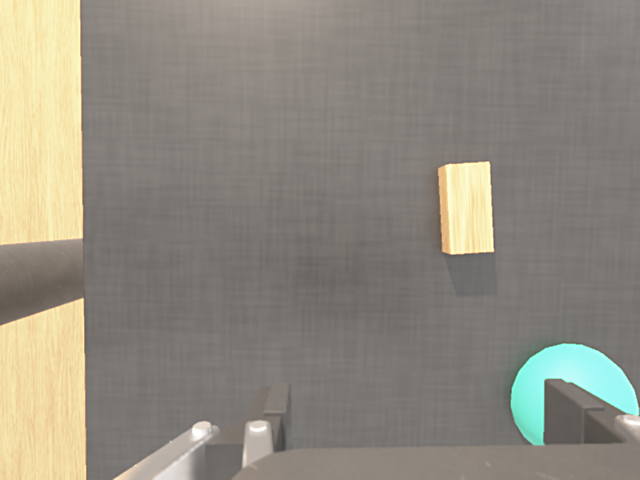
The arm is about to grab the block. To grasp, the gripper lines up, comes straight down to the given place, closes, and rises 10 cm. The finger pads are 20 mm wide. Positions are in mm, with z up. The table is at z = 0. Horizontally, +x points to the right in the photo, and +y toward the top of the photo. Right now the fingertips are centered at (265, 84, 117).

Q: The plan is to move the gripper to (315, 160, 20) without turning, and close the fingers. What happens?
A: The fingers miss it, and close on air.

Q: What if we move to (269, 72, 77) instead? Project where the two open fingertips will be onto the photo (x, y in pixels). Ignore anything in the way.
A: (307, 399) and (504, 396)

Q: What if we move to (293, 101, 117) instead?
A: (373, 366) and (626, 362)

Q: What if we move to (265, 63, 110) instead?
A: (292, 462) and (530, 458)

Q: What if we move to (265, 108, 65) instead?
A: (299, 313) and (485, 309)

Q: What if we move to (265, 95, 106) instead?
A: (292, 372) and (526, 368)

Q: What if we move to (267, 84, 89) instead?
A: (300, 383) and (511, 380)

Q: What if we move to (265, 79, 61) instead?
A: (300, 371) and (481, 368)

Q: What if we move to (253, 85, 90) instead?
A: (267, 381) and (478, 377)
